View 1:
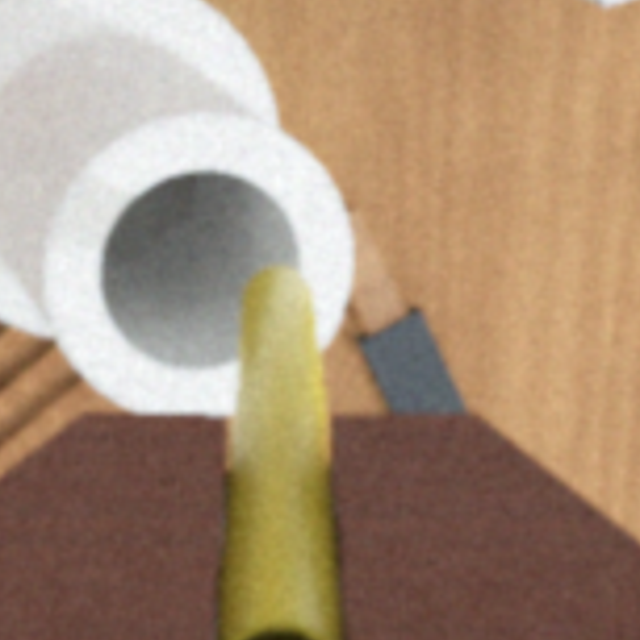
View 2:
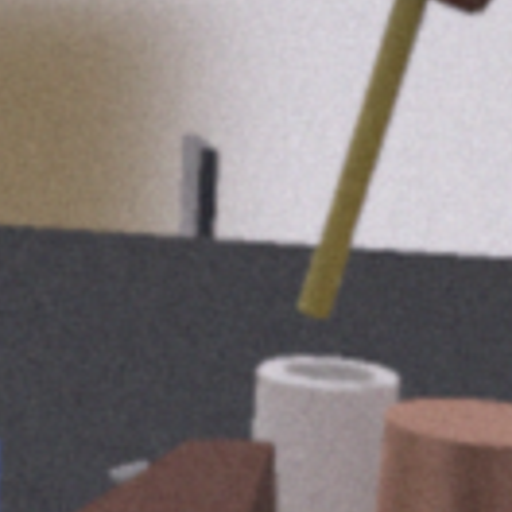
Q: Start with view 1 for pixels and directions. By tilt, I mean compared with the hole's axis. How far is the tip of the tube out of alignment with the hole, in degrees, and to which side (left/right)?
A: 15 degrees, right

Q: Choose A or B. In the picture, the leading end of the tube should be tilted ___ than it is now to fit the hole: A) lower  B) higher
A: B

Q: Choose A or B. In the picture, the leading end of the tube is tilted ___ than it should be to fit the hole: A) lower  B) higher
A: A

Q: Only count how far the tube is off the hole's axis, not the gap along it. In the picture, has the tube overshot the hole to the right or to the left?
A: It has overshot to the right.

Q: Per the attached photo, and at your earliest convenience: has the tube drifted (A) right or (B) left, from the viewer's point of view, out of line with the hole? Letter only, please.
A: A
